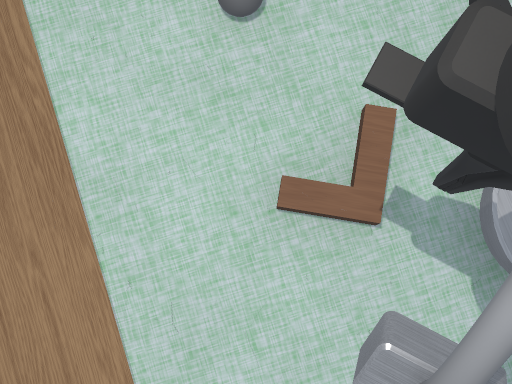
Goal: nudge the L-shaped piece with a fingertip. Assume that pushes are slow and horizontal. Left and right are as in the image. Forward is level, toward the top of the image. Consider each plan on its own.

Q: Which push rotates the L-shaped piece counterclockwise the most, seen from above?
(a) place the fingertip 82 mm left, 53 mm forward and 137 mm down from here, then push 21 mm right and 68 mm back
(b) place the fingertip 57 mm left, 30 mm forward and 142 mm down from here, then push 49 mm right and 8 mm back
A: (a)

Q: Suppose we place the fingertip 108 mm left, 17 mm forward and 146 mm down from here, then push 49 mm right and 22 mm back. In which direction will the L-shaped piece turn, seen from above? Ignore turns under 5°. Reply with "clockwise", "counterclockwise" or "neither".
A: counterclockwise

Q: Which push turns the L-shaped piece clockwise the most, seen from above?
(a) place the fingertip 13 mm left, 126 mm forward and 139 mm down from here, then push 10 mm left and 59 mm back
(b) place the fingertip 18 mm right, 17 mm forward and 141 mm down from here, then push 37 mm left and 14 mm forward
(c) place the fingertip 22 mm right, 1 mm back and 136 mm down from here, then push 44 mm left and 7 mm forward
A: (c)

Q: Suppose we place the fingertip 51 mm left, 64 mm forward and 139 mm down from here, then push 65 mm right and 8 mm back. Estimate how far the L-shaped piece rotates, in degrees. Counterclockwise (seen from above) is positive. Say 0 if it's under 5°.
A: -36

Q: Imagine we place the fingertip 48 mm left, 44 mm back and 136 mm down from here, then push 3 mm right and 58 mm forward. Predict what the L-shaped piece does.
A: It slides, and turns clockwise by about 15° (seen from above).

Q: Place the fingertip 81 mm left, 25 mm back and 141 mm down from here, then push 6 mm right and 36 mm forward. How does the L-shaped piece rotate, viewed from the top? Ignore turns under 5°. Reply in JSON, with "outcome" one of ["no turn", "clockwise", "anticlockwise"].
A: {"outcome": "clockwise"}

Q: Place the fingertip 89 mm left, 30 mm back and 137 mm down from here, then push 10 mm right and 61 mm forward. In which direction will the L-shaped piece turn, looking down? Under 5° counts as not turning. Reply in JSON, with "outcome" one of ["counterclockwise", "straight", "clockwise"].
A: {"outcome": "clockwise"}

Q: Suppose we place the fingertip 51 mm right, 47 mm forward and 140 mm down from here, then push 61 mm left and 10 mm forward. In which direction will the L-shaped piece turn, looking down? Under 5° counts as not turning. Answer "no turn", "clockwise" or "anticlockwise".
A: anticlockwise

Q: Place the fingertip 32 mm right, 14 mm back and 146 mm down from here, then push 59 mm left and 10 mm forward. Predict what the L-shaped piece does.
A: It slides, and turns clockwise by about 20° (seen from above).
